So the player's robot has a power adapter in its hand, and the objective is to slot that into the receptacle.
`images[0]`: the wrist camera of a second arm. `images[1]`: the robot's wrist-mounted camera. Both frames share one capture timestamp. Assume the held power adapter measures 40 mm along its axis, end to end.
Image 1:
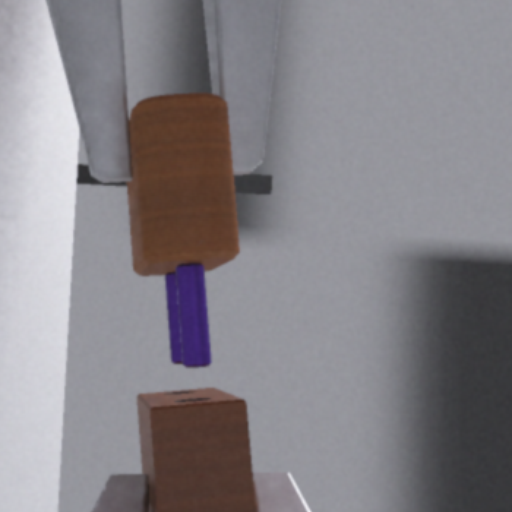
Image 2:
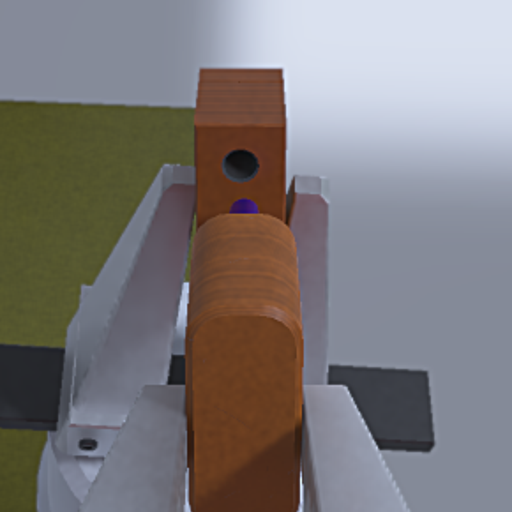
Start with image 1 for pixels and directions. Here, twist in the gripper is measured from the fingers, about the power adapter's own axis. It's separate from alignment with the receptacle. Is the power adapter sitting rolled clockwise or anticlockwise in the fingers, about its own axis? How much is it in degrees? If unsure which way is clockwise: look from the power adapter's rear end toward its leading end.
0°
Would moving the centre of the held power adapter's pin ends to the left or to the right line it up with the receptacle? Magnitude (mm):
left, 1.1 mm
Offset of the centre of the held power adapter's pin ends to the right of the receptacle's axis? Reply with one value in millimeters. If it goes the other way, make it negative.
1.1
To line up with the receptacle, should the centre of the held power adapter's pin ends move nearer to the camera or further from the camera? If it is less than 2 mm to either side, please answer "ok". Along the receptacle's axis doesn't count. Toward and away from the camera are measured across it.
further
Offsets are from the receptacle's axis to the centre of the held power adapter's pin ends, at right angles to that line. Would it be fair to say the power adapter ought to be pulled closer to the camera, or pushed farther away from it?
pushed
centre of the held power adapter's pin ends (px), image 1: (190, 365)
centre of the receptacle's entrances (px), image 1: (185, 396)
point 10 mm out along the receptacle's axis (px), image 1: (180, 334)
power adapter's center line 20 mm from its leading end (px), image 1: (180, 240)
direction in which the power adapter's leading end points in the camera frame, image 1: [0.08, 0.99, -0.11]
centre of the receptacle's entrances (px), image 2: (240, 219)
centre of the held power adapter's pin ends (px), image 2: (244, 262)
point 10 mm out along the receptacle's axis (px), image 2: (239, 251)
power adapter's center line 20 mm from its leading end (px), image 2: (244, 337)
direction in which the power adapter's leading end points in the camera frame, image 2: [0.01, -0.40, 0.92]
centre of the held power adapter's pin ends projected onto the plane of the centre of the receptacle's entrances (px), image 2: (244, 246)
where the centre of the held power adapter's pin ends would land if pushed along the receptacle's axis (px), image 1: (193, 397)
